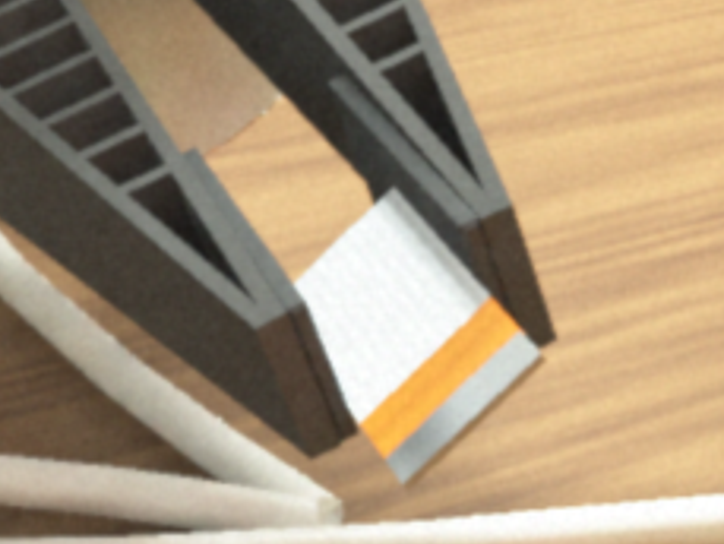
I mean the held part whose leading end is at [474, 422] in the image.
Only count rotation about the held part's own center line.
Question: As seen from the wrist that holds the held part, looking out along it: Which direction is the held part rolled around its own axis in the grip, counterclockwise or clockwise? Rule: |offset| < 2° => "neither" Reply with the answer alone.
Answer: Clockwise
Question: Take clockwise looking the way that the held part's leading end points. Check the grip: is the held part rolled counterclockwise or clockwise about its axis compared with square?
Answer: Clockwise
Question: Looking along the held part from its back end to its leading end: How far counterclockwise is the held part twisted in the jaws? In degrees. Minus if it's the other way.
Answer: -21.7
